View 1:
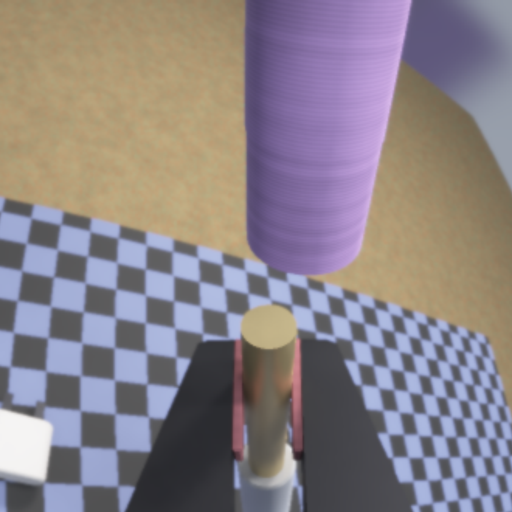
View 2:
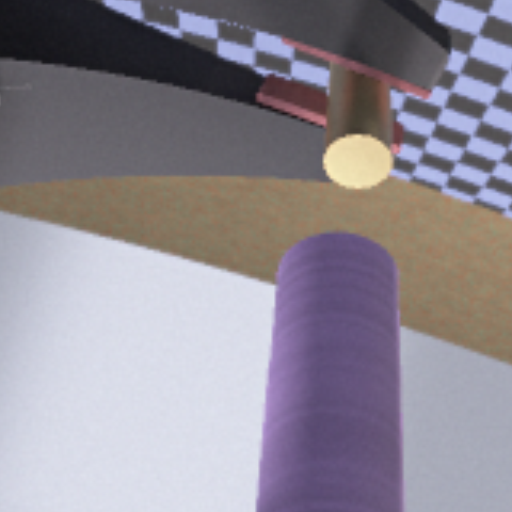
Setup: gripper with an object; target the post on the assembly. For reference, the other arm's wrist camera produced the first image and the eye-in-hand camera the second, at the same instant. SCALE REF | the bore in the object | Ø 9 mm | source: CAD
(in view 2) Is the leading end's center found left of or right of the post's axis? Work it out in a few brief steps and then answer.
Leading end at [337, 275], post at [358, 162]
Gap along the axis ≈ 17.8 mm
Pushed straight on, it lands at [341, 182]
Its miss has a component of 16.1 px left
Scale that way ≈ 8.17 px/mm
Offset = 16.1 / 8.17 = 2.0 mm
Answer: Left
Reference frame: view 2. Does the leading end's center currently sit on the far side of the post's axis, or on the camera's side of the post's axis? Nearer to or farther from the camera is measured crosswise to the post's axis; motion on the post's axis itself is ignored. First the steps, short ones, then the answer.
View 2: leading end at [337, 275], post at [358, 162]
View 1: leading end at [304, 236], post at [268, 325]
Let g be the gap along the axis, d the offset away from view 2's camera, and s the offset to the right in view 2
s ≈ -2.0 mm
In view 2 it looks 13.1 mm out along the axis: 0.58 g + 0.81 d + 0.01 s = 13.1
In view 1 it looks 3.8 mm across the axis (right is positive): 0.93 d - 0.36 s = 3.8
Solving: g = 18.0 mm, d = 3.3 mm
Answer: Far side
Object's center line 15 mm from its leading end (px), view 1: [314, 125]
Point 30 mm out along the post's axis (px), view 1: [274, 144]
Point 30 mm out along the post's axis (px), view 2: [354, 330]
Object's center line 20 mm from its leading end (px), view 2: [333, 407]
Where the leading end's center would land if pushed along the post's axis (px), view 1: [295, 329]
